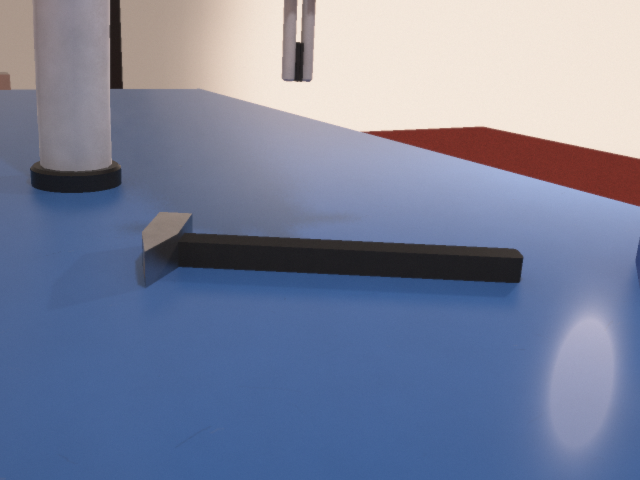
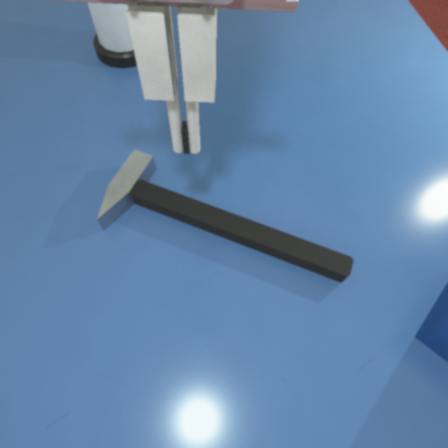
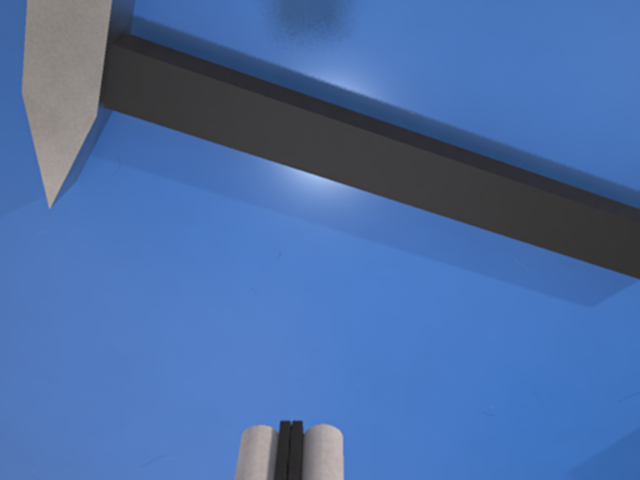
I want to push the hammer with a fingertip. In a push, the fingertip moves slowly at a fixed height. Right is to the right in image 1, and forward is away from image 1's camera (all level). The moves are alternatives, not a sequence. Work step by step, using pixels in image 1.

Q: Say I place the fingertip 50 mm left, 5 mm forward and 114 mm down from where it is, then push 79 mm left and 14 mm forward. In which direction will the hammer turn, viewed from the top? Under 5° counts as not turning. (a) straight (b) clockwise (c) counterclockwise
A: Center of mass: (191, 245)
Path: (221, 241) to (115, 230)
Looking along the push, its line passes 11 mm left of the center of mass.
Pushing on the left turns it clockwise.
Answer: b

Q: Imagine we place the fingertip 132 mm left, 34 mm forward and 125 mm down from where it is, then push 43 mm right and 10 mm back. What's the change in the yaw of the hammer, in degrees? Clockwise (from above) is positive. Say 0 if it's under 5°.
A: Center of mass: (191, 245)
Path: (116, 239) to (171, 246)
Looking along the push, its line passes 1 mm right of the center of mass.
That leaves almost no lever to turn it.
Answer: 0

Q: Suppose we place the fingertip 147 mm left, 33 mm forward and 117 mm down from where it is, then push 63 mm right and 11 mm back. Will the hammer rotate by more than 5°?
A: Center of mass: (191, 245)
Path: (95, 227) to (177, 235)
Looking along the push, its line passes 1 mm right of the center of mass.
That leaves almost no lever to turn it.
Answer: No
